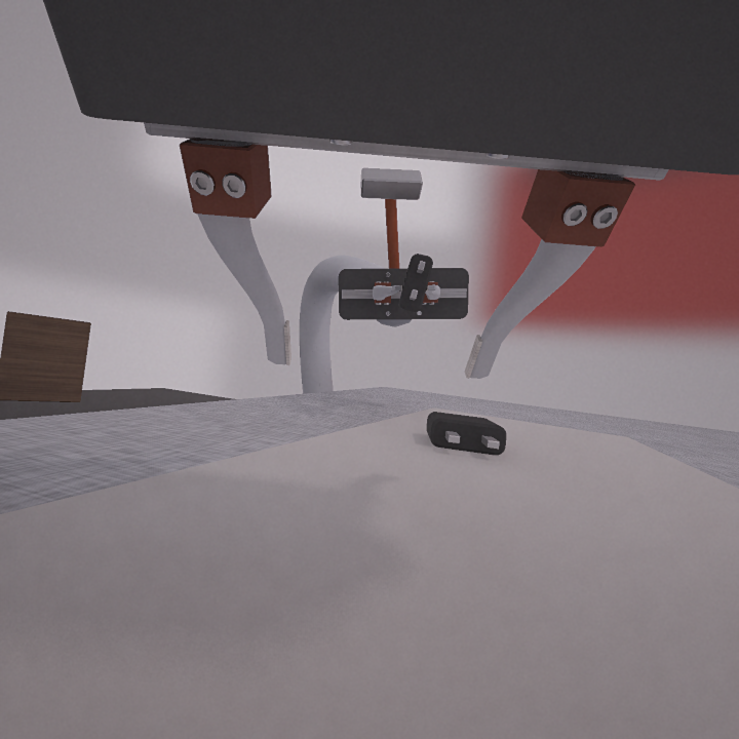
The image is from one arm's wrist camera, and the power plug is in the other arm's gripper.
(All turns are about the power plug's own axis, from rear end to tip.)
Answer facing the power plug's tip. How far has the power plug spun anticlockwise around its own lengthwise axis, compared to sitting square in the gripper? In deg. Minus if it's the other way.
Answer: -14.6
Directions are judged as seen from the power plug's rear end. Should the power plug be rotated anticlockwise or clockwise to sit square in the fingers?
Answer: Clockwise
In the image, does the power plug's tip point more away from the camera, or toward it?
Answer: Toward
